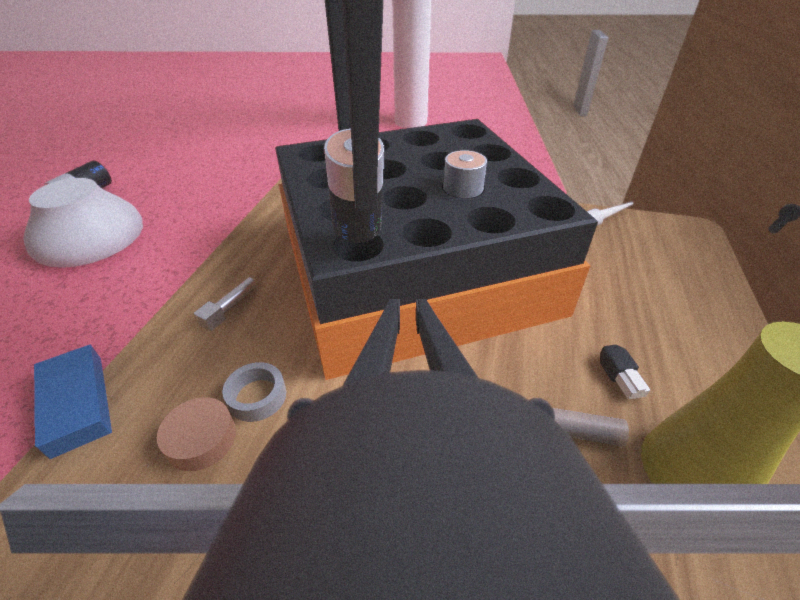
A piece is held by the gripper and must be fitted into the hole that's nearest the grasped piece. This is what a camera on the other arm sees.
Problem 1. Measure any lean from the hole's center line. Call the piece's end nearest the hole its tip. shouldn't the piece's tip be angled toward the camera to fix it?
yes

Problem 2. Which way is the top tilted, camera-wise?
Toward the camera.
